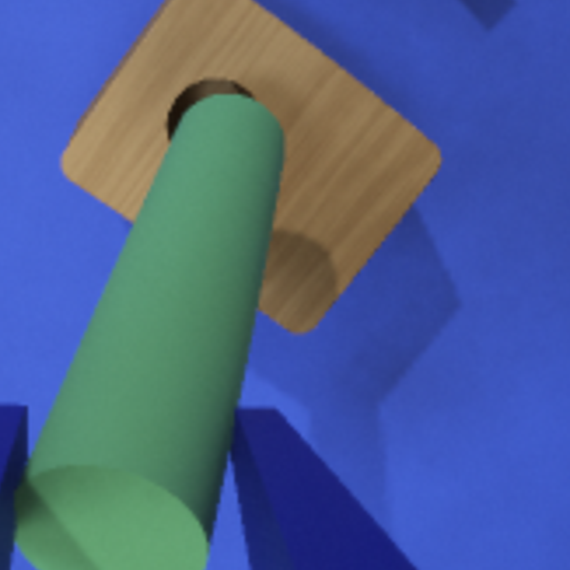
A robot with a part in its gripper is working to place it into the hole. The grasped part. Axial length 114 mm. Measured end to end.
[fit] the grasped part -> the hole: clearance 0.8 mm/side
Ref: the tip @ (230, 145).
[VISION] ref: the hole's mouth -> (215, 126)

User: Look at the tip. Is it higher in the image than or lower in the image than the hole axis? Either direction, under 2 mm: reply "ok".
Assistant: ok

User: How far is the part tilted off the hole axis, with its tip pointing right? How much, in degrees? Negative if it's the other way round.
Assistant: 13

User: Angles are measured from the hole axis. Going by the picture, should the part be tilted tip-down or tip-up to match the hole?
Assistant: tip-down

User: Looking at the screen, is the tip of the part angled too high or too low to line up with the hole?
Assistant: Too high
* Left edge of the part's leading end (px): (176, 139)
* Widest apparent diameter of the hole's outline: 98 px
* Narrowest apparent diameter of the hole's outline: 95 px
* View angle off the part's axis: 24 degrees
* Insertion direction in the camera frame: [-0.01, -0.41, 0.91]
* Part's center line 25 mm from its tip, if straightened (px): (245, 163)
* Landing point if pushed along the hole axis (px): (211, 123)
